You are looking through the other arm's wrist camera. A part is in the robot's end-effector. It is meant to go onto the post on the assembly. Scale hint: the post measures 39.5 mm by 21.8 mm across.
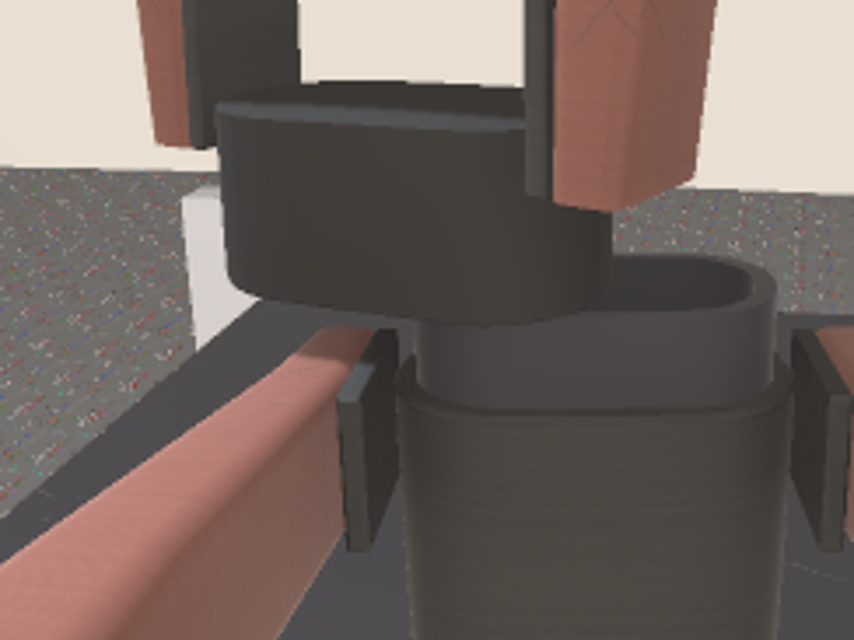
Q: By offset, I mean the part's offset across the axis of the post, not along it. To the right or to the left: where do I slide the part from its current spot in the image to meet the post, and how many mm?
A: To the right, 19.7 mm
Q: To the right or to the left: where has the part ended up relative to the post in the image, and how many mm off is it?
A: To the left, 19.7 mm
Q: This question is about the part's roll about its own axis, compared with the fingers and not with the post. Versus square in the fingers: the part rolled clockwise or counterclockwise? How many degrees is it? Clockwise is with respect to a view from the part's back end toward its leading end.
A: counterclockwise, 12 degrees
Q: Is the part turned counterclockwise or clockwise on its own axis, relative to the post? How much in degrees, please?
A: clockwise, 20 degrees
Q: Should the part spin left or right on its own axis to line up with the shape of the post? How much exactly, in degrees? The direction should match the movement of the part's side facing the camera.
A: right, 20 degrees
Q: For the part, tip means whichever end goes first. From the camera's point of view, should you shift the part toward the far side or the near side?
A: The near side
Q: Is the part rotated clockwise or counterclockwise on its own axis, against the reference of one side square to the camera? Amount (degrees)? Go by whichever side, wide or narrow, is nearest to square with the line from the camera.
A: clockwise, 27 degrees
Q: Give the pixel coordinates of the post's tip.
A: [595, 282]
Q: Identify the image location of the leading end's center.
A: [414, 276]
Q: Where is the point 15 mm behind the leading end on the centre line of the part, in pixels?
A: [410, 143]
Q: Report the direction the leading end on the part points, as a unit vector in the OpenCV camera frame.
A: [0.00, 0.96, 0.29]
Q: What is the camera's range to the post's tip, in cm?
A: 13.7 cm
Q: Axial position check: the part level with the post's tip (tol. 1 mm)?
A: yes
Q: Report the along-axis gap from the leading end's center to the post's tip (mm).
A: 0.2 mm
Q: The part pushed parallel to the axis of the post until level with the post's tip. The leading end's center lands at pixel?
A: [414, 278]
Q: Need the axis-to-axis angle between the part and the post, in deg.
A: 0 degrees
